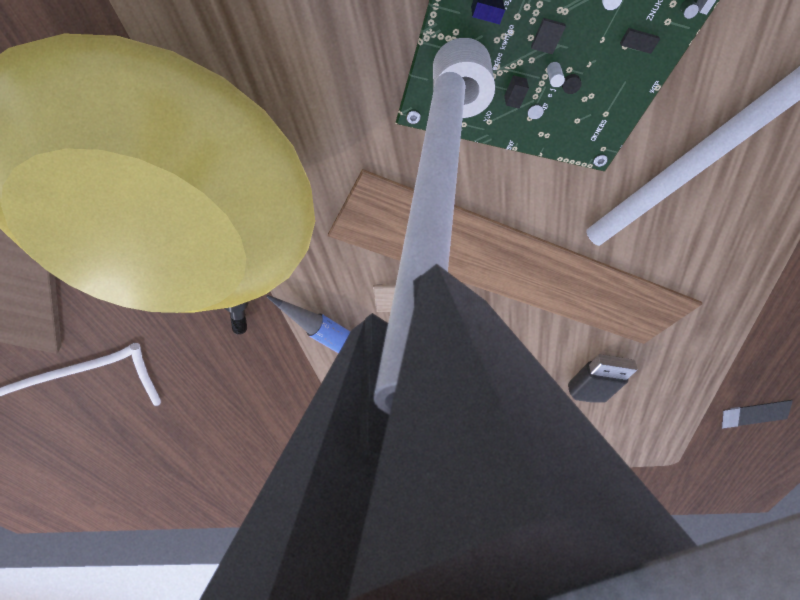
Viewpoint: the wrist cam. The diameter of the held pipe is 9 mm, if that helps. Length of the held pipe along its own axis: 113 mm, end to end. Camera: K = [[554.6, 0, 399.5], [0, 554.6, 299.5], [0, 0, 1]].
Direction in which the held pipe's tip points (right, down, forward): [0.12, -0.68, 0.72]

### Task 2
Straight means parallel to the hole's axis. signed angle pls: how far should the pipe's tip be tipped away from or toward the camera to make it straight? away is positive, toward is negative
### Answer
-9°

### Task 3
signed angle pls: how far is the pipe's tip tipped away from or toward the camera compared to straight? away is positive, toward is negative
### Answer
+9°

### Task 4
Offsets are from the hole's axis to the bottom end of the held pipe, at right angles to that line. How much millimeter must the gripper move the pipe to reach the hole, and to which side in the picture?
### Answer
4.2 mm to the right

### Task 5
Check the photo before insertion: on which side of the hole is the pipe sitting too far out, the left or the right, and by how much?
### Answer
The left, 4.2 mm
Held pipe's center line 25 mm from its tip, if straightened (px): (453,138)
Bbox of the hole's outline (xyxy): [448, 76, 479, 104]
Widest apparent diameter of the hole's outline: 31 px
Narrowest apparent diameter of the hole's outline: 28 px
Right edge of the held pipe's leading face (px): (465,85)
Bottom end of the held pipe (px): (449,87)
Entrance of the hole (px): (464,91)
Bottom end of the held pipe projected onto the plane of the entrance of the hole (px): (448,65)
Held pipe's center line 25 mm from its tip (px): (444,126)

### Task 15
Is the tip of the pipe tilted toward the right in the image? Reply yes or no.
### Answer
yes

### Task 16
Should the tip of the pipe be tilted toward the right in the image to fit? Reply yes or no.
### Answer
no

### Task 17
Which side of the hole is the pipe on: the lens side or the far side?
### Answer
the lens side

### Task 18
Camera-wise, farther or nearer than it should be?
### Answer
Nearer
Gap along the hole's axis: 12.1 mm
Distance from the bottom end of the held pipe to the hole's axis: 10.0 mm
